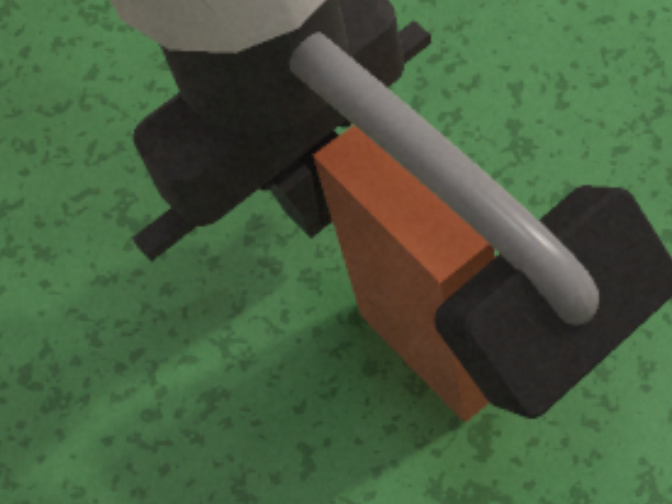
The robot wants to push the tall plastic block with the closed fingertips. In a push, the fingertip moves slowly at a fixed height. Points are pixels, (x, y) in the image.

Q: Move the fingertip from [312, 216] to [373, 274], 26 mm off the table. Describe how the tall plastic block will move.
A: It slides along with almost no turn.
